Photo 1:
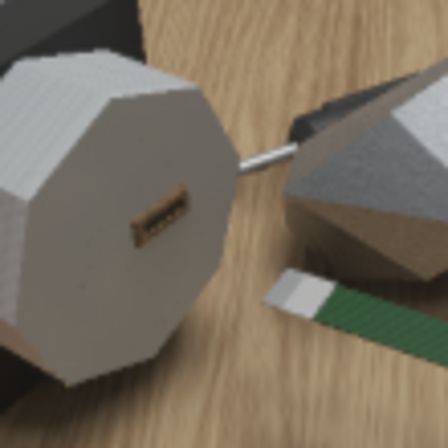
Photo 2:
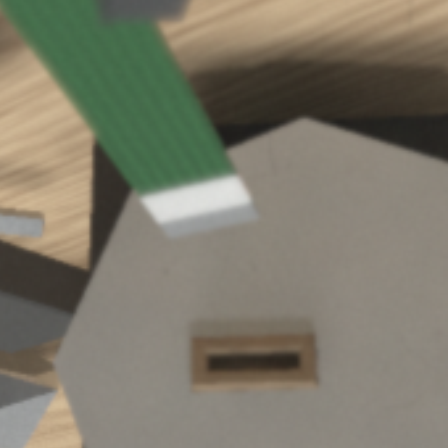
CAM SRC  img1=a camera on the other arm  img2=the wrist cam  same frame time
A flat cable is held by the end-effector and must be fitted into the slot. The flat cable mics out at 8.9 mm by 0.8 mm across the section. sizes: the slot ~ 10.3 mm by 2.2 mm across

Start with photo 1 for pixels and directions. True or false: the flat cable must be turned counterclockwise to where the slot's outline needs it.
False
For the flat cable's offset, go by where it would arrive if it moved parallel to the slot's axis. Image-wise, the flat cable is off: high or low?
Low
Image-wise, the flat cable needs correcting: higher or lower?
Higher
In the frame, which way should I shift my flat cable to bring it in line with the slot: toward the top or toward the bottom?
top
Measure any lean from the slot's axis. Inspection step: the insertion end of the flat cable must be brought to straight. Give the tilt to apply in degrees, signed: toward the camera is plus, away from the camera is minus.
-6°
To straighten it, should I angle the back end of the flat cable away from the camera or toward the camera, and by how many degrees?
Toward the camera, 6 degrees
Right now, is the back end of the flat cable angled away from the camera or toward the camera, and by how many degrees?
Away from the camera, 6 degrees
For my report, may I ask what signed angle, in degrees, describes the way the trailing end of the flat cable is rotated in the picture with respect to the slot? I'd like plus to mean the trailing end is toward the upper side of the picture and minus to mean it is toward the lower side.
+6°
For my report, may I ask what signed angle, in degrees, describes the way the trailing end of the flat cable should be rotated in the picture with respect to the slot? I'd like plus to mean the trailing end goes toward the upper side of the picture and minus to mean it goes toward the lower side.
-6°
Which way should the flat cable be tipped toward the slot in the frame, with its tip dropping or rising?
rising
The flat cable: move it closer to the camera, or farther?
Closer
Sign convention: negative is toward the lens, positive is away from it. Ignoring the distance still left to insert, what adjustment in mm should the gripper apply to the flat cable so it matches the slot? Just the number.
-6
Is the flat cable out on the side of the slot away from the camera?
Yes
